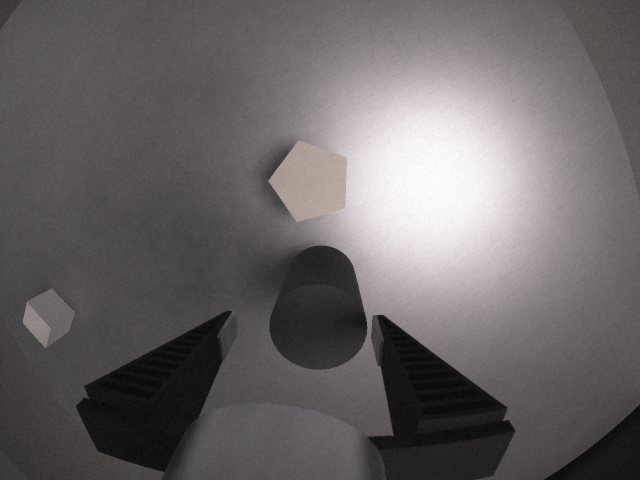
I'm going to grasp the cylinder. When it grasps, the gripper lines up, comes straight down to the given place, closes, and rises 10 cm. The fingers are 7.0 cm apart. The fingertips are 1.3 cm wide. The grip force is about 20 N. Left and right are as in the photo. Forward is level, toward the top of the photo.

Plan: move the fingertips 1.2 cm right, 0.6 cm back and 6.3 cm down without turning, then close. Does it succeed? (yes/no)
yes

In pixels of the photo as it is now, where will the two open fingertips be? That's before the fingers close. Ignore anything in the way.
(277, 290) and (377, 291)

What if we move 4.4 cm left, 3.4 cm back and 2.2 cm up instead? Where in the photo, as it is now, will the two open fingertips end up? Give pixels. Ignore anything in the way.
(158, 387) and (283, 403)

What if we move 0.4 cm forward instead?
(236, 315) and (372, 319)

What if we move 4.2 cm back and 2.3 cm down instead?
(252, 364) and (363, 367)

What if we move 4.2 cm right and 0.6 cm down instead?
(318, 320) and (445, 318)
